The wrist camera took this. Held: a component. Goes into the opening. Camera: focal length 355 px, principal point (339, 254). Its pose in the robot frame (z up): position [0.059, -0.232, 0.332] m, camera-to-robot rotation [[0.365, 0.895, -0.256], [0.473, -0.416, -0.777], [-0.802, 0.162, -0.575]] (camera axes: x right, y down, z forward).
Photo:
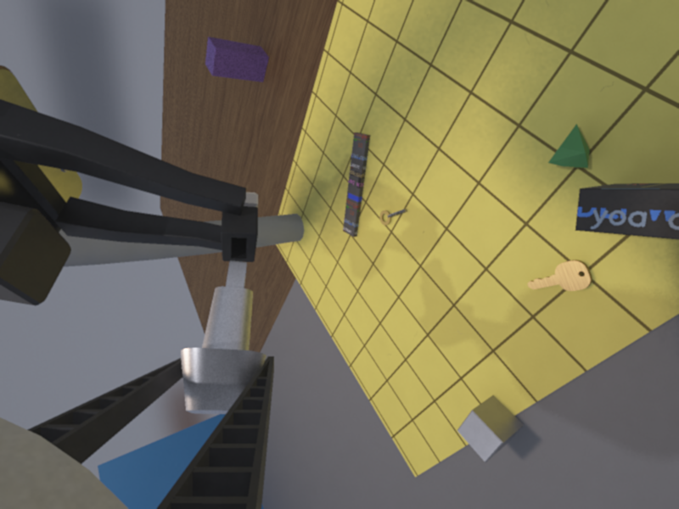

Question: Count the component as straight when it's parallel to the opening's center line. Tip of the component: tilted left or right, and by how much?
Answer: Right by 6°
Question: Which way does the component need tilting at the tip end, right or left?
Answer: Left
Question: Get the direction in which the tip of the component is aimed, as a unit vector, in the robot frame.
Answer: [-0.91, 0.03, -0.40]
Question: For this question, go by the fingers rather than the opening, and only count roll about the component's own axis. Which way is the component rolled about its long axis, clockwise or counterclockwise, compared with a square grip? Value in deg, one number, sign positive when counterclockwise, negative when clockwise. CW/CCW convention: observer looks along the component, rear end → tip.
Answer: -15
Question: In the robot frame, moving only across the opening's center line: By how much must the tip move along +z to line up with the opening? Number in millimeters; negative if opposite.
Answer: -0.1
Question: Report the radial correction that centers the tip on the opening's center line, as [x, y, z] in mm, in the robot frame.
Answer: [0.0, 0.1, -0.1]
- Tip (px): (238, 270)
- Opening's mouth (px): (239, 248)
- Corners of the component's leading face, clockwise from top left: (230, 260), (246, 262), (245, 279), (230, 278)
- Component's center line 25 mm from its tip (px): (230, 322)
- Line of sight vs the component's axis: 67°
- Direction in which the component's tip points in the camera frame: [0.00, -0.90, 0.45]
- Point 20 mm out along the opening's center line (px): (237, 287)
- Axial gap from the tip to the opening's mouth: 11.5 mm
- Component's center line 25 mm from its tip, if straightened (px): (236, 322)
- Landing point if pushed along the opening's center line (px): (238, 248)
